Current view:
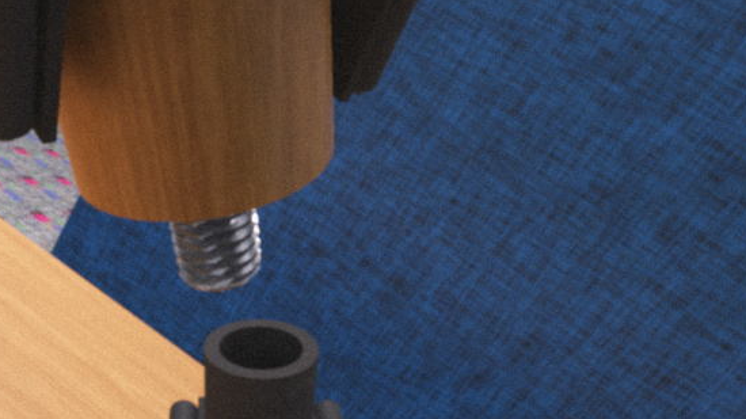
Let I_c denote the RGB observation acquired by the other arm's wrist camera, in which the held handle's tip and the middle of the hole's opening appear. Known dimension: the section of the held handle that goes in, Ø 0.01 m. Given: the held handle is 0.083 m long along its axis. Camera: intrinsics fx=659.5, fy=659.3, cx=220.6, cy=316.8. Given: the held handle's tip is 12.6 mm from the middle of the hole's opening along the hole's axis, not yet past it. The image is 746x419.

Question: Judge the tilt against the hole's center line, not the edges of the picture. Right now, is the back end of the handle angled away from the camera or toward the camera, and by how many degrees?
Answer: Toward the camera, 10 degrees

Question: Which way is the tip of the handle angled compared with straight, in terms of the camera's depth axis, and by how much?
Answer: Away from the camera, 10°

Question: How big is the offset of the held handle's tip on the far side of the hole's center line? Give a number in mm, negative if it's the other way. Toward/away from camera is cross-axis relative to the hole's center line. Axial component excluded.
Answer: -3.1

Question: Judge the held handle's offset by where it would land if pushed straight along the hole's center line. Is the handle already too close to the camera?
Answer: Yes

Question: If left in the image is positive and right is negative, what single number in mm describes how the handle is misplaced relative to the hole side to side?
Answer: +5.2 mm

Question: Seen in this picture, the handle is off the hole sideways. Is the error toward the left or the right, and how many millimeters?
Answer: Toward the left, 5.2 mm

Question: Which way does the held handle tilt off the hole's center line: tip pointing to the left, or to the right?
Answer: right

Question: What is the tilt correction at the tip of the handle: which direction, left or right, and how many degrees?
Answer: Left, 7°

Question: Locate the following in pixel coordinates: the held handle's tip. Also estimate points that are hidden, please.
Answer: [220, 268]

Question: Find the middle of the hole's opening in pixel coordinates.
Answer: [260, 346]

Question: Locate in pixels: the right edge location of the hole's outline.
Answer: [303, 347]

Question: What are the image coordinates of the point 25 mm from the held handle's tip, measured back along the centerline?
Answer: [187, 52]

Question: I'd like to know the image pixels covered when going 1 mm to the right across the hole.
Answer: 7.6

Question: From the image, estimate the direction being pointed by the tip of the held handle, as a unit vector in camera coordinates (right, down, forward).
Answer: [0.13, 0.78, 0.62]

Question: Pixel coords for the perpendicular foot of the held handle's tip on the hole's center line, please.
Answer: [263, 258]

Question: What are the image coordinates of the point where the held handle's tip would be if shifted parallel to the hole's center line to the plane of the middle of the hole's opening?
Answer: [220, 358]

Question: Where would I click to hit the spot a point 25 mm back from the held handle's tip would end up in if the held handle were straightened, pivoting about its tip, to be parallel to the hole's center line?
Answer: [220, 41]

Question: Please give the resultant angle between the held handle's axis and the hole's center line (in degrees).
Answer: 12 degrees
